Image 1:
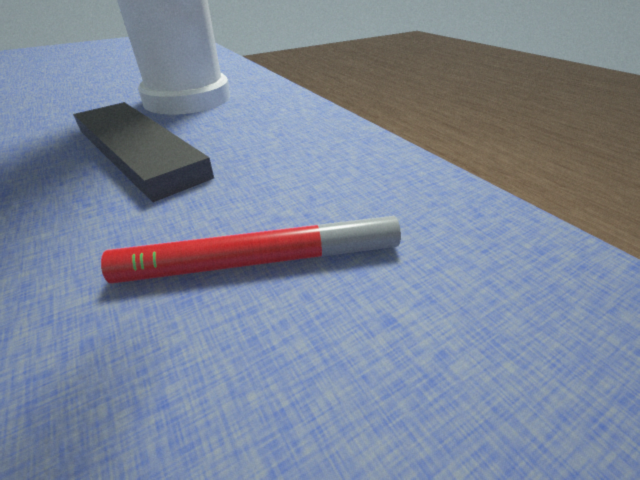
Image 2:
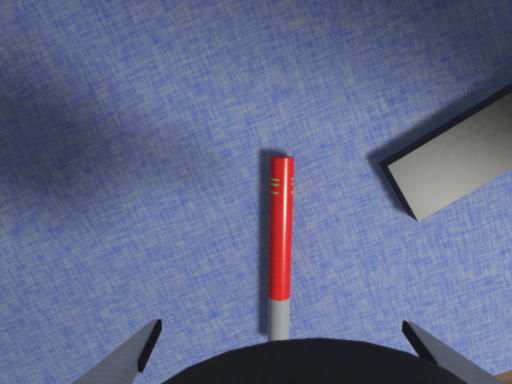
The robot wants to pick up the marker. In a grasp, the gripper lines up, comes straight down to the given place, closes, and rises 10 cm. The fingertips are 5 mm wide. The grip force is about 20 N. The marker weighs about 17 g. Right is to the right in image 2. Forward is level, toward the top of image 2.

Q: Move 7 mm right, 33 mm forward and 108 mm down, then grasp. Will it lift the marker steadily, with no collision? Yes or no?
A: Yes

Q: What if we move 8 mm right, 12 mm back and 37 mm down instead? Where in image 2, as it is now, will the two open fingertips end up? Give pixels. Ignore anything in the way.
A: [199, 300] and [382, 301]

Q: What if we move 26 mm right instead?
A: [232, 323] and [472, 325]

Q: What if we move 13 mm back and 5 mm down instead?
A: [167, 344] and [393, 346]

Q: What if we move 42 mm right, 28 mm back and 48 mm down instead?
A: [268, 317] and [437, 318]
